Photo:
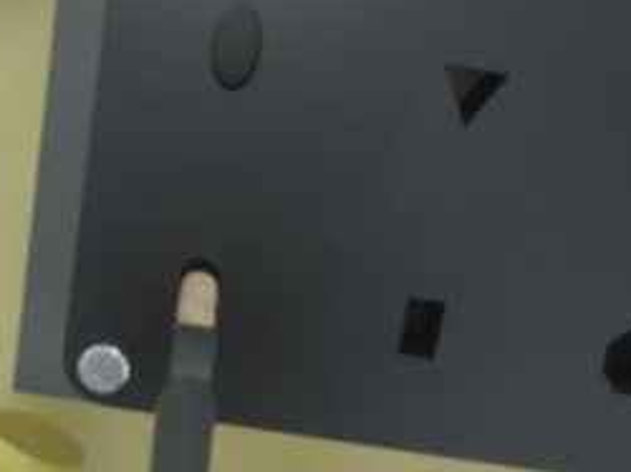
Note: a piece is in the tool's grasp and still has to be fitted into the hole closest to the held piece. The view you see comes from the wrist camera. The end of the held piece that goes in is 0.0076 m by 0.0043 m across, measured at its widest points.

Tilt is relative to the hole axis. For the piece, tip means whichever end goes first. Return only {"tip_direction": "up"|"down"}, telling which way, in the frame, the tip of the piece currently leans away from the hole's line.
{"tip_direction": "up"}
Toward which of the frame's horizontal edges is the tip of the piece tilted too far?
Toward the top edge
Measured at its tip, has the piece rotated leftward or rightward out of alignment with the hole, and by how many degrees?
Rightward, 2°
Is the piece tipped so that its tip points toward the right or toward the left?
Its tip points toward the right.
